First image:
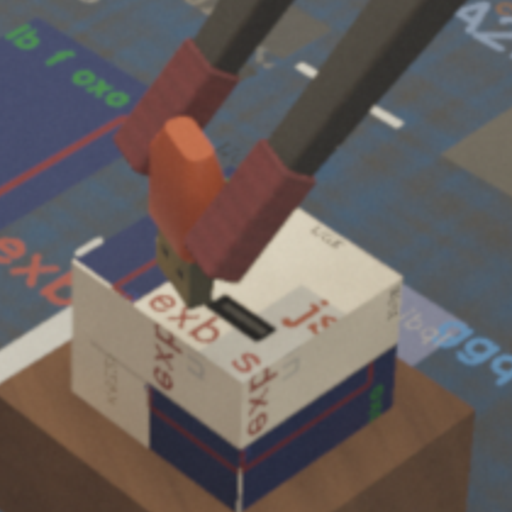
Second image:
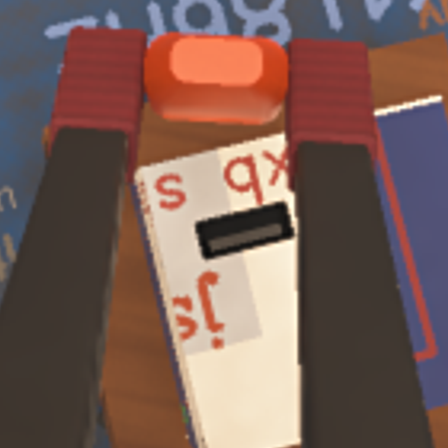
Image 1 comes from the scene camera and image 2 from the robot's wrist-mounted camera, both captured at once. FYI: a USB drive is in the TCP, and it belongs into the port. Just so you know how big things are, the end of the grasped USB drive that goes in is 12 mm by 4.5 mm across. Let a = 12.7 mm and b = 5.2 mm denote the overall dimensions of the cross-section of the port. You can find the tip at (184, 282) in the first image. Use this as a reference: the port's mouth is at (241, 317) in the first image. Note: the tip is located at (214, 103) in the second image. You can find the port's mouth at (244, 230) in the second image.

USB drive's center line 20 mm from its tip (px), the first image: (187, 194)
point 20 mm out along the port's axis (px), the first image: (244, 225)
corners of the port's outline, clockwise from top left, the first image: (203, 306), (225, 292), (278, 329), (257, 344)
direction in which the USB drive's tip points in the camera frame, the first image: [-0.02, 0.78, 0.63]
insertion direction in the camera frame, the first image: [-0.01, 0.84, 0.54]
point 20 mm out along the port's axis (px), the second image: (264, 225)
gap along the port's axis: 18 mm
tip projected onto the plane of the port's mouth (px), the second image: (200, 116)
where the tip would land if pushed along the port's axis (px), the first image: (182, 368)

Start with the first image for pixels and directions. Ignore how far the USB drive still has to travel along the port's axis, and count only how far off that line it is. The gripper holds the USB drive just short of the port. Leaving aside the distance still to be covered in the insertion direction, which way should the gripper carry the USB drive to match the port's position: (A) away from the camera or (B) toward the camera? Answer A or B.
A

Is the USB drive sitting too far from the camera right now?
No

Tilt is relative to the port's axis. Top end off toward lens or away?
toward

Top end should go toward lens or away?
away

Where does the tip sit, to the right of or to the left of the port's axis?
left

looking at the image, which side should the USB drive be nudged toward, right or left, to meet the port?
right

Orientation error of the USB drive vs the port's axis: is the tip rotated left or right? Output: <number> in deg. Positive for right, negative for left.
0

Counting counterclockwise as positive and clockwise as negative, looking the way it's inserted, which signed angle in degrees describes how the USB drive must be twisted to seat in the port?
17°

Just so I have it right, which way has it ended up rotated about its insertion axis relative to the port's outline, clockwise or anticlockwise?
Clockwise
